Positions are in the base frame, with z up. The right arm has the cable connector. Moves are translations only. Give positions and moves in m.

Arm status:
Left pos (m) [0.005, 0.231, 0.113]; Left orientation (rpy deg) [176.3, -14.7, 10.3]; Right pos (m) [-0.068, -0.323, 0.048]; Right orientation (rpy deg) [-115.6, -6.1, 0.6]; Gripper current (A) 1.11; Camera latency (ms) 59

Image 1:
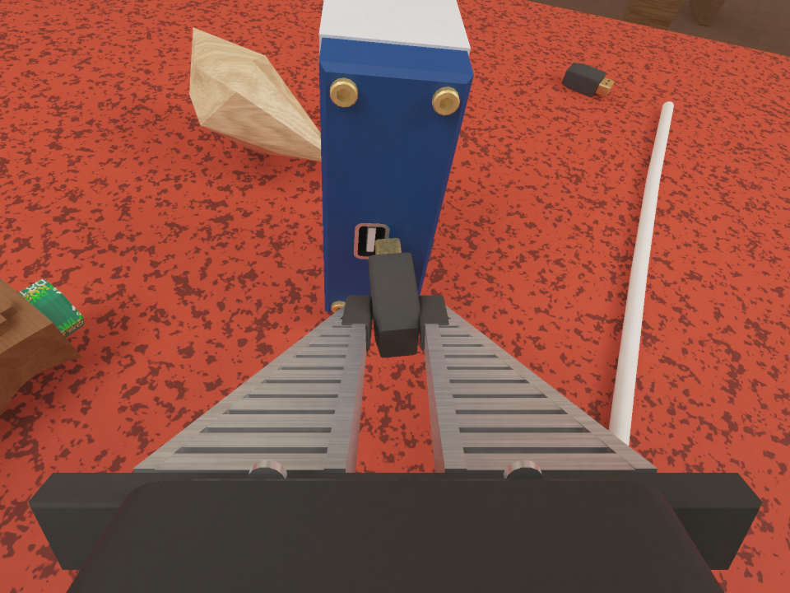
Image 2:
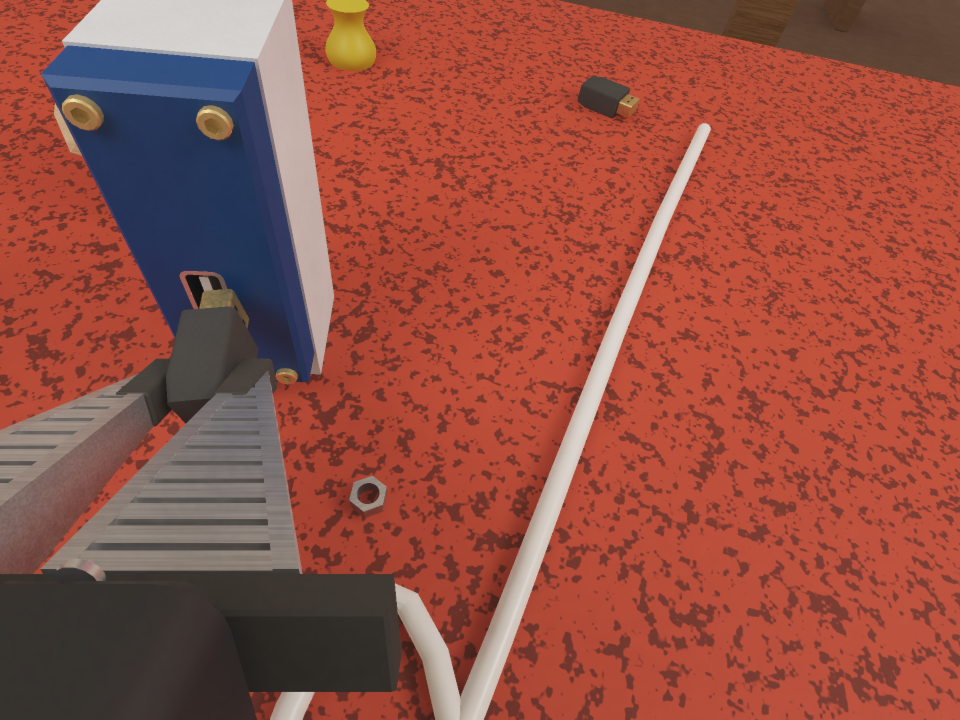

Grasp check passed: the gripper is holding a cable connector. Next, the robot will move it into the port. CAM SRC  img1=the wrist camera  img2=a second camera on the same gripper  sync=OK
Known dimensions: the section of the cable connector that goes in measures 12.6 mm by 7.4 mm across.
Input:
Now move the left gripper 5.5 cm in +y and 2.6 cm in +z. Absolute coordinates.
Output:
[0.005, 0.286, 0.139]
